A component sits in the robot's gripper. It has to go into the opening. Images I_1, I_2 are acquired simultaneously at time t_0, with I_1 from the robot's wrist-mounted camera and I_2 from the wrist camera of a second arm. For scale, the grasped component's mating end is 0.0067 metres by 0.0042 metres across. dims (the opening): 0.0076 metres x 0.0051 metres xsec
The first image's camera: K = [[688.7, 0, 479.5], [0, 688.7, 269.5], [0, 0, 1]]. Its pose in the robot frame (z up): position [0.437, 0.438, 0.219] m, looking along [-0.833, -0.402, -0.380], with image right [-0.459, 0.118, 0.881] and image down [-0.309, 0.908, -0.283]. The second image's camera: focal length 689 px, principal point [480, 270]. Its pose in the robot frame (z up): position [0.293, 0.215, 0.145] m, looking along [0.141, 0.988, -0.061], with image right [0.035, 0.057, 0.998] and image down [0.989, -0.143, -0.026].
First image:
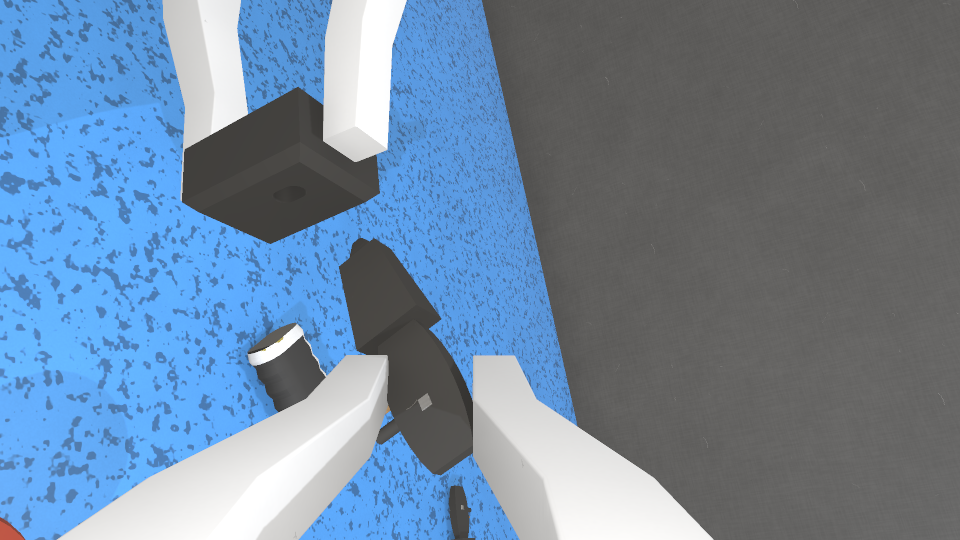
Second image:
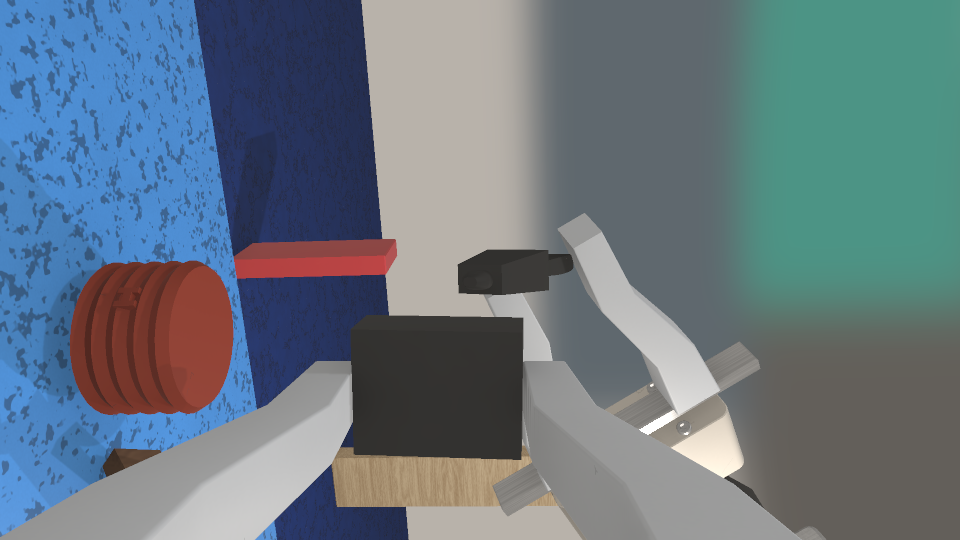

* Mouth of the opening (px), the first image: [289, 194]
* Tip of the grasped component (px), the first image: [358, 242]
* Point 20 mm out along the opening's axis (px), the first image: [291, 279]
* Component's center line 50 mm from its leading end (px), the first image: [439, 421]
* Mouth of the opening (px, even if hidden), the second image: [466, 384]
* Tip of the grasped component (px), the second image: [469, 282]
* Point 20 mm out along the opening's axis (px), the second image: [474, 359]
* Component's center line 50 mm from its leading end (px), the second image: [546, 261]
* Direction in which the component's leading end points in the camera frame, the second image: [-0.42, 0.10, -0.90]
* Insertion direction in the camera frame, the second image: [-0.08, 0.14, -0.99]
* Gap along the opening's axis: 3 mm
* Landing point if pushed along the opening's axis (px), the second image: [468, 284]
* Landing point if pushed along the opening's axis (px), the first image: [357, 230]
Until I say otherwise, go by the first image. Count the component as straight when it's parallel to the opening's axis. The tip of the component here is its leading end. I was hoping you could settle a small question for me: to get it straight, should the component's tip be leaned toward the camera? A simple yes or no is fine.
Yes
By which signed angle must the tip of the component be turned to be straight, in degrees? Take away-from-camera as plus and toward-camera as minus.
-15°
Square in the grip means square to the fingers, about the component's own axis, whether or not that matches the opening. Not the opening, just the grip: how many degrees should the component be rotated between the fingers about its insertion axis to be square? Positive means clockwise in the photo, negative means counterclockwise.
32°
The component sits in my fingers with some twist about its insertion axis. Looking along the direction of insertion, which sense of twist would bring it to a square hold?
Clockwise
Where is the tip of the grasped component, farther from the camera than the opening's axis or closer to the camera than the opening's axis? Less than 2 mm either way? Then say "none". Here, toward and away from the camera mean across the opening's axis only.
Farther
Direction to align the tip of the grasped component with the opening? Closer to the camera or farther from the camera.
Closer
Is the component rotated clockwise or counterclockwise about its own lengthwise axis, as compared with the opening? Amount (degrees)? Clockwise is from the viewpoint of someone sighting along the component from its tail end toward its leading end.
Clockwise, 2°
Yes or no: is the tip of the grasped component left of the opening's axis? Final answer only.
No
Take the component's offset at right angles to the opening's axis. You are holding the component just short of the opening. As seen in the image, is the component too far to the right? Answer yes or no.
Yes
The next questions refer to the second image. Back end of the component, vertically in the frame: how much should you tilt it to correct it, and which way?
2°, up
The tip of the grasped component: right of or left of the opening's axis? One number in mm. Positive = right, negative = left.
0
